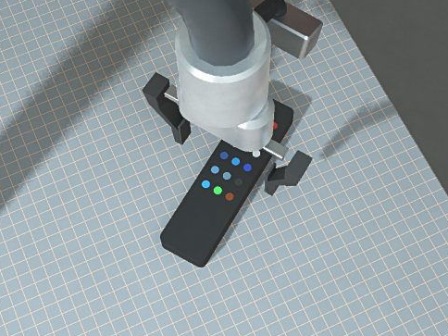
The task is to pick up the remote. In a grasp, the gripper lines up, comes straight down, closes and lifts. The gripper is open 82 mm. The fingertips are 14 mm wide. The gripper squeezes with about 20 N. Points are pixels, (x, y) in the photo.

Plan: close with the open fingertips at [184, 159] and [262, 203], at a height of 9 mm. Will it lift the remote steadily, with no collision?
Yes.
